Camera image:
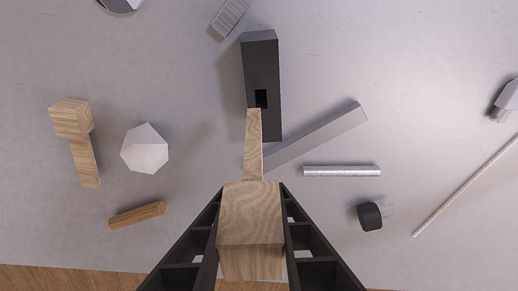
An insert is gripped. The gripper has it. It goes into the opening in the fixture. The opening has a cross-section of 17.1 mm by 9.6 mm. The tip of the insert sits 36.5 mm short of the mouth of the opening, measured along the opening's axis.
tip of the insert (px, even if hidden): (254, 118)
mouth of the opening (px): (261, 99)
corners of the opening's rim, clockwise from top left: (253, 89), (266, 88), (267, 108), (255, 109)
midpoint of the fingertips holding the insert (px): (253, 189)
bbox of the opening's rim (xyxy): [253, 88, 267, 109]
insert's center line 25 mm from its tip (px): (254, 139)
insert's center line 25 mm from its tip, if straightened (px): (254, 137)
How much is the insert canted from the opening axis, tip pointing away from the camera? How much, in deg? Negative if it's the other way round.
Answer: -3
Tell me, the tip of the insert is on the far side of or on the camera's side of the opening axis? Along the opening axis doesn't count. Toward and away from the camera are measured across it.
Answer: camera's side
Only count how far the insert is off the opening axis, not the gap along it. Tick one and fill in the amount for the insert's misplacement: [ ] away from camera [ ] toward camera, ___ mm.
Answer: Toward camera, 2 mm
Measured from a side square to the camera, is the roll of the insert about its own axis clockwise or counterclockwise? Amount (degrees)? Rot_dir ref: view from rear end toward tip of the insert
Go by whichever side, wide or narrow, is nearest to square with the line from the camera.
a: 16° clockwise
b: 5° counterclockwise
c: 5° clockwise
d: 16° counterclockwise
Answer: b
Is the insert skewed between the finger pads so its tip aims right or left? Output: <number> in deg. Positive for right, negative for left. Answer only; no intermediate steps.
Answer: 1
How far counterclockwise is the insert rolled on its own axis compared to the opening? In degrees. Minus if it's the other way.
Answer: -2
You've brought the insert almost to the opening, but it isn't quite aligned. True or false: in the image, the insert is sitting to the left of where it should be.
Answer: True
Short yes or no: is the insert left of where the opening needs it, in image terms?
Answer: Yes
